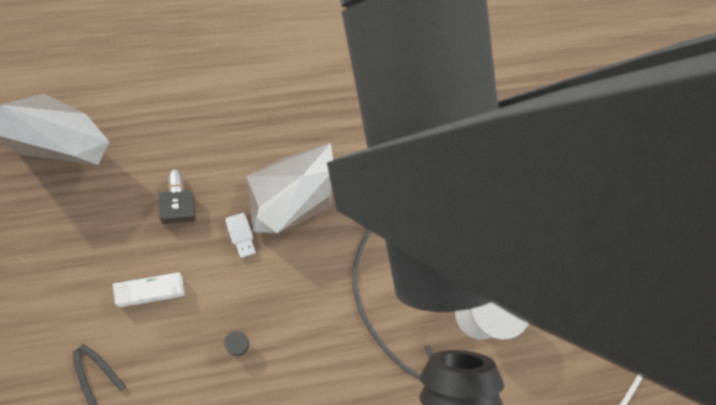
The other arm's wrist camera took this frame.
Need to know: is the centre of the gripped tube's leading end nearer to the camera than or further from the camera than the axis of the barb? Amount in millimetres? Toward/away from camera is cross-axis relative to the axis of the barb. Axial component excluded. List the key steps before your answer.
Leading end at [454, 284], barb at [462, 361]
Gap along the axis ≈ 16.5 mm
Pushed straight on, it lands at [450, 367]
Its miss has a component of 7.7 px nearer to the camera
Scale that way ≈ 1.87 px/mm
Offset = 7.7 / 1.87 = 4.1 mm
=> 4.1 mm nearer
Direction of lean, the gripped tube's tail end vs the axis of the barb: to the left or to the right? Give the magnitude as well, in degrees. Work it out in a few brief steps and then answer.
Leading end at [454, 284]
30 mm back along its center line: [430, 125]
If it were straight, that would be at [460, 120]
The difference has a component of 28.7 px to the left
At about 5.88 px/mm, that's 28.7 / 5.88 = 4.9 mm
Its tail end leans asin(4.9 / 30) = 9° that way, so its leading end points to the right
=> 9° left
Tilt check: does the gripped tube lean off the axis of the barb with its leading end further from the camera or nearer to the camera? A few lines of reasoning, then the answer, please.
If it were straight, the gripped tube would be seen about 77° from end-on
It's seen about 65° from end-on
Its tail end leans 77 - 65 = 12° nearer to the camera, so its leading end points further from the camera
=> Further
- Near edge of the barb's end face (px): [461, 373]
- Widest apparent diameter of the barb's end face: 67 px
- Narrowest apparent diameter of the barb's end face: 23 px
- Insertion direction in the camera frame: [0.00, 0.99, 0.16]
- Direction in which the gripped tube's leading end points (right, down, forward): [0.21, 0.92, 0.33]
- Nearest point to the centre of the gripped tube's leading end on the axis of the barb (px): [465, 280]
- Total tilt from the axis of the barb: 16°
